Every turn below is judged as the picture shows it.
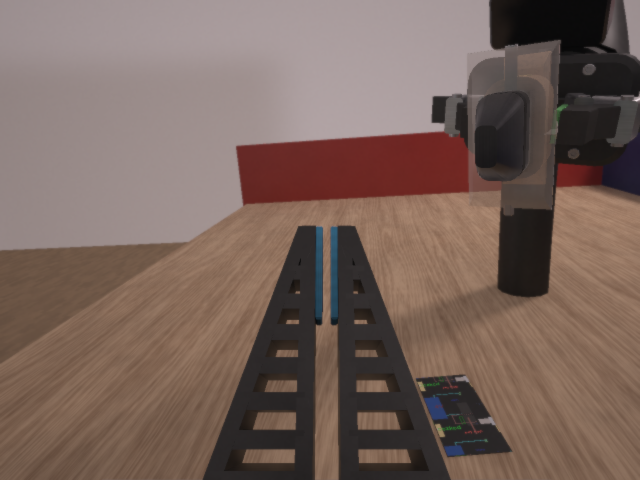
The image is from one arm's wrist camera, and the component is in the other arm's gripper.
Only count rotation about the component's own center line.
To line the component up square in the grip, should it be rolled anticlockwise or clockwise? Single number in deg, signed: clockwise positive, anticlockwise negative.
6
